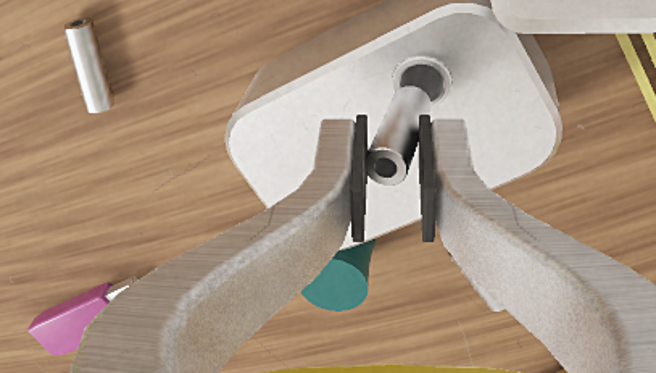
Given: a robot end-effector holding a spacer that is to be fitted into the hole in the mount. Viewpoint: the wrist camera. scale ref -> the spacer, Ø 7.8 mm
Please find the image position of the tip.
[411, 103]

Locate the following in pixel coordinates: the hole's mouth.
[421, 85]

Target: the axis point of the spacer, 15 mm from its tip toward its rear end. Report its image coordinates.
[395, 143]

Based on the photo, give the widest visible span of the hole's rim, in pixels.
44

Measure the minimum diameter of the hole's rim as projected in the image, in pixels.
39

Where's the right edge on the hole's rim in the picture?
[443, 88]

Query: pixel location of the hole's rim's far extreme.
[418, 104]

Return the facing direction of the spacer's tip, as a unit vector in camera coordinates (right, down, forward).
[0.21, -0.38, 0.90]

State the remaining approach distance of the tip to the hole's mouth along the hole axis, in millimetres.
3 mm

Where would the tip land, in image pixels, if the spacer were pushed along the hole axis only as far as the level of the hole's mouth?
[412, 95]

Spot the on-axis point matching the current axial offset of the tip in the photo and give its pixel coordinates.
[420, 92]

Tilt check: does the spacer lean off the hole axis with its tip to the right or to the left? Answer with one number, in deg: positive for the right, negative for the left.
+7

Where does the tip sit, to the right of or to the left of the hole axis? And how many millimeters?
1 mm left

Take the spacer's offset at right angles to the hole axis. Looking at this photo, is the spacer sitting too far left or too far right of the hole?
It's sitting too far left.

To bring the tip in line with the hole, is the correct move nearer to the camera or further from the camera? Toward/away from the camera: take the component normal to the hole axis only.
nearer
